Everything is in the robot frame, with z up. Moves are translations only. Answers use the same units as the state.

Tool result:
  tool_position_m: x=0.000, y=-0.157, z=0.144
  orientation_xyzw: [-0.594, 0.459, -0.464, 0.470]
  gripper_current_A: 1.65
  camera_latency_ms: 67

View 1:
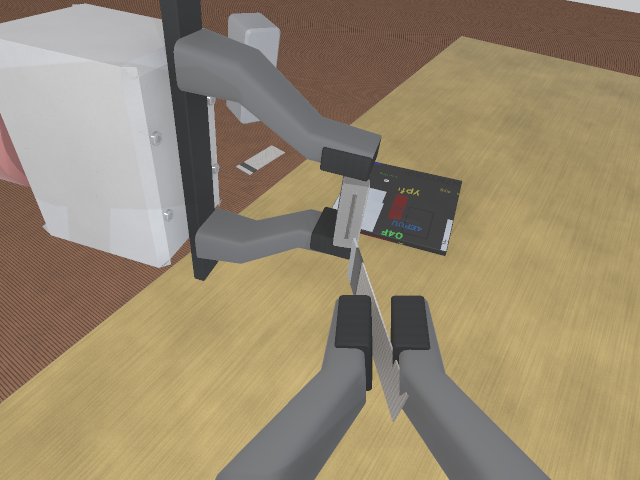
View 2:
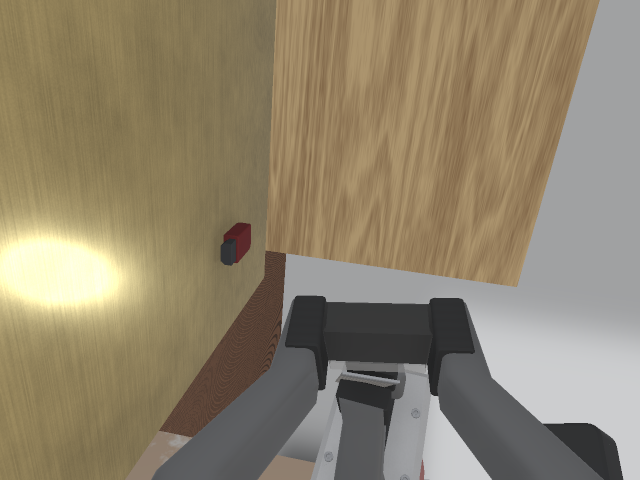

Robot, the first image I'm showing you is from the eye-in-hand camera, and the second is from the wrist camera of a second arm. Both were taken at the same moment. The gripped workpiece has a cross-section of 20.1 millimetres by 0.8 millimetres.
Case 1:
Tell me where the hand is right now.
x=0.000, y=-0.157, z=0.144
